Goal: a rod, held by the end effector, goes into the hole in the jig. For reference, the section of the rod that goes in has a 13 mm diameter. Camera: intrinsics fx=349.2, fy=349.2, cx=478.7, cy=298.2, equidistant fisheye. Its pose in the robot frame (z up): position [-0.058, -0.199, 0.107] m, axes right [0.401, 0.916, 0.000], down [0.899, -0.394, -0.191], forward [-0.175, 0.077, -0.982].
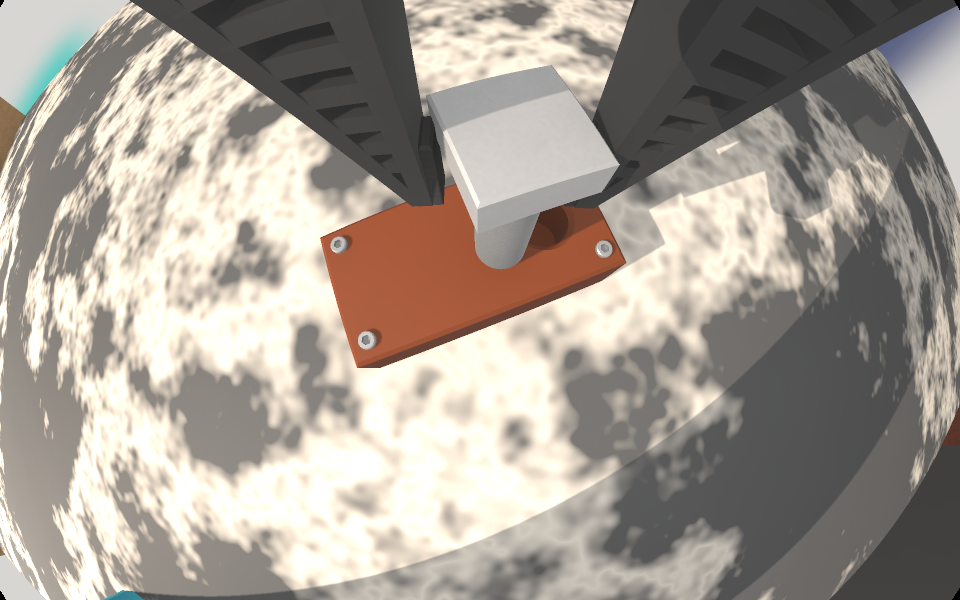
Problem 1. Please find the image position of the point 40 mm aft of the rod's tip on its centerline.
(515, 156)
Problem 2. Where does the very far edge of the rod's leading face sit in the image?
(507, 223)
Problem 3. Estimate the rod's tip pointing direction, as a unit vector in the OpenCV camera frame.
[0.00, 0.19, 0.98]
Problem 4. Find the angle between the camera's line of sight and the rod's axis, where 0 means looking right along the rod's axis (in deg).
20 degrees
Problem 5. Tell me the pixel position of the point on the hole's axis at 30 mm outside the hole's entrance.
(568, 156)
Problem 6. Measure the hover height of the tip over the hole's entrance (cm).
0.01 cm
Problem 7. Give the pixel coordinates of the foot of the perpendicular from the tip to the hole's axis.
(543, 218)
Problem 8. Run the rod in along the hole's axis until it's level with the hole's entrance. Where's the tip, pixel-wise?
(500, 245)
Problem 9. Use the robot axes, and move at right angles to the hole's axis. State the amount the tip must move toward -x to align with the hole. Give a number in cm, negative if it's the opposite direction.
0.23
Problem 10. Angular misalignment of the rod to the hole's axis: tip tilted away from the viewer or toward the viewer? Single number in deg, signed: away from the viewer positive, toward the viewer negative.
0
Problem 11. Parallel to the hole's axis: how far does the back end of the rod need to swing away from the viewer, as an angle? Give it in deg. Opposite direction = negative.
0
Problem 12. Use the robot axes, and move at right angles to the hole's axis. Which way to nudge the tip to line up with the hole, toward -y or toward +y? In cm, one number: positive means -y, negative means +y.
-1.37
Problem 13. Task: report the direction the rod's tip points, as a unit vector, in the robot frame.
[0.00, 0.00, -1.00]
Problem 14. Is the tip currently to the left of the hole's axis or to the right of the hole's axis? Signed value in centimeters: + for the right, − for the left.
-0.87
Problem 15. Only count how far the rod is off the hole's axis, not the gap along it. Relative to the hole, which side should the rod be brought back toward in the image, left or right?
Right
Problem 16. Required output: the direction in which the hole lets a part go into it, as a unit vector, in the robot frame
[0.00, 0.00, -1.00]
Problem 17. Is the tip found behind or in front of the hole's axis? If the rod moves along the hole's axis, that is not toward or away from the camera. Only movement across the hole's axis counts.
In front
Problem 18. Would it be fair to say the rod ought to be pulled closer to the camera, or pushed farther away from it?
pushed
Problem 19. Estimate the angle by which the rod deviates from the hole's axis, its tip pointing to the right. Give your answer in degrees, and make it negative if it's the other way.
0
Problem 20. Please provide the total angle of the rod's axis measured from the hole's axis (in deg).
0 degrees
